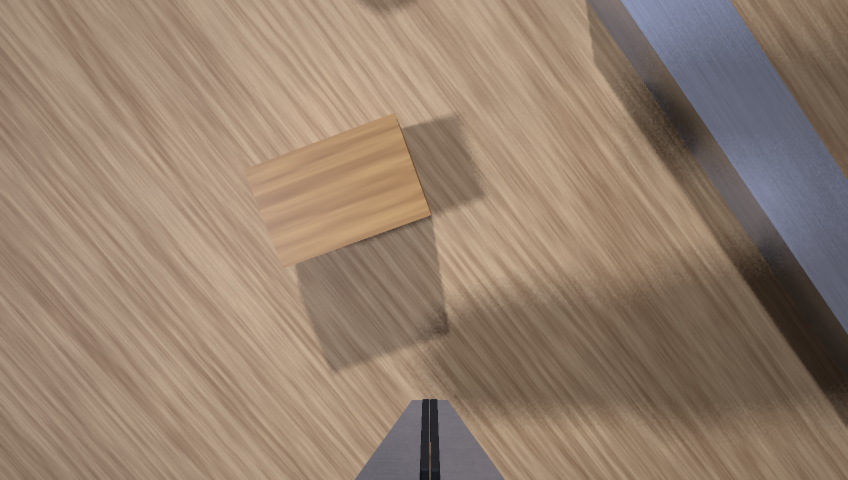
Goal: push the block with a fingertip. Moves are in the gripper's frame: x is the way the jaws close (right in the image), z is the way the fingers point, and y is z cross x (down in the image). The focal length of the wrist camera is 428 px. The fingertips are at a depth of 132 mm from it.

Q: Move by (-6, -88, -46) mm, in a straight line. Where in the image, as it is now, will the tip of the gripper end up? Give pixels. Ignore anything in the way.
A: (397, 87)

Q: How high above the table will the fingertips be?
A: 66 mm

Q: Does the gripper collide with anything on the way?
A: No
